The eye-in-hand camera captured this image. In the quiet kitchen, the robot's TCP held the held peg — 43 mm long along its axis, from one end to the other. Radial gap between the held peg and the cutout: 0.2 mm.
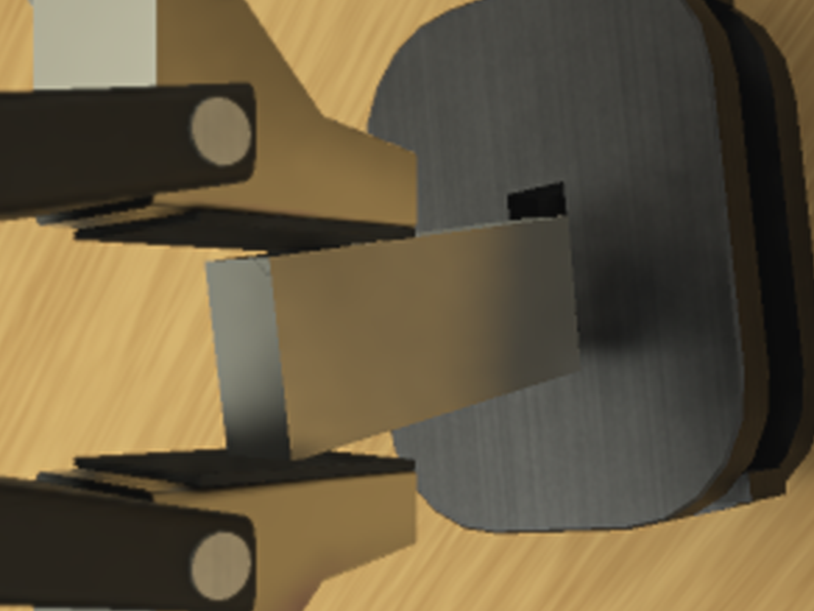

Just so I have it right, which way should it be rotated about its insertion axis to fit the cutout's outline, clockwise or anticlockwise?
Anticlockwise
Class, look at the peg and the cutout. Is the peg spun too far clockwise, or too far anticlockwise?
clockwise
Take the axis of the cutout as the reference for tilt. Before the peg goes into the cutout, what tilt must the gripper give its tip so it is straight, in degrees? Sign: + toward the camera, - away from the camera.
+2°
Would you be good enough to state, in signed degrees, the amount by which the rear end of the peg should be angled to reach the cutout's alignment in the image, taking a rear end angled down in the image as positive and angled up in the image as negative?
-9°
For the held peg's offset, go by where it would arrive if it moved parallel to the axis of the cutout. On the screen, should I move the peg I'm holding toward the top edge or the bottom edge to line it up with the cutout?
top
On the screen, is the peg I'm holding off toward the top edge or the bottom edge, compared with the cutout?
bottom
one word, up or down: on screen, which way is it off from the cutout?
down
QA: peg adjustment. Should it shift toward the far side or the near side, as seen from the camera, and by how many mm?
Far side, 5 mm
